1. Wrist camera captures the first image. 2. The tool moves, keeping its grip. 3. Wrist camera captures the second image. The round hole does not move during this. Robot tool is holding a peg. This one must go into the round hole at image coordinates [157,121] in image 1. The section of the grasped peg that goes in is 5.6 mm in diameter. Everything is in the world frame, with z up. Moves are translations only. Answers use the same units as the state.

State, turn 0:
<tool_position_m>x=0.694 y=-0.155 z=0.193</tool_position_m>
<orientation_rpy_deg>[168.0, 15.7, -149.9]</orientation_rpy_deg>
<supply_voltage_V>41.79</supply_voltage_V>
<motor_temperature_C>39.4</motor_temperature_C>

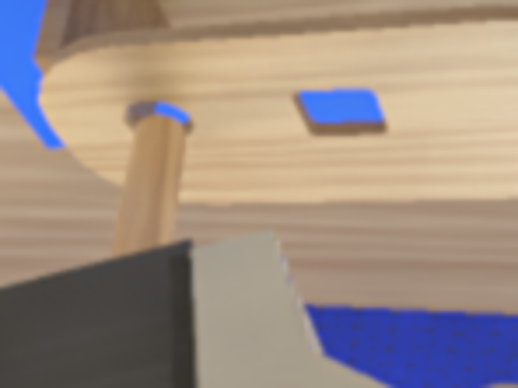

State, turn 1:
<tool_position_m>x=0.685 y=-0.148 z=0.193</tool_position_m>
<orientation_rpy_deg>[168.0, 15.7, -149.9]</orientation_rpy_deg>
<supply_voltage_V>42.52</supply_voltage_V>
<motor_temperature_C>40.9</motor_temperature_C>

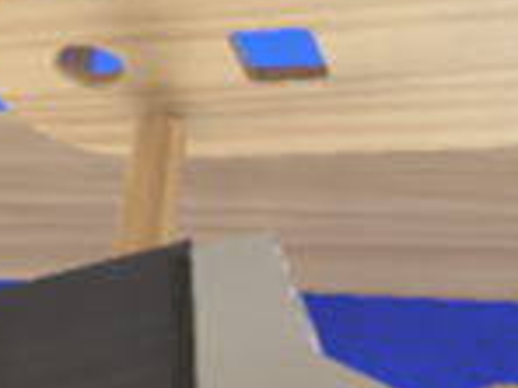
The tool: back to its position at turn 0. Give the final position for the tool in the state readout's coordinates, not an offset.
x=0.694 y=-0.155 z=0.193

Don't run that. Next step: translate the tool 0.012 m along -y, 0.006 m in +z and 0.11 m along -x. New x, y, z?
x=0.575 y=-0.160 z=0.199
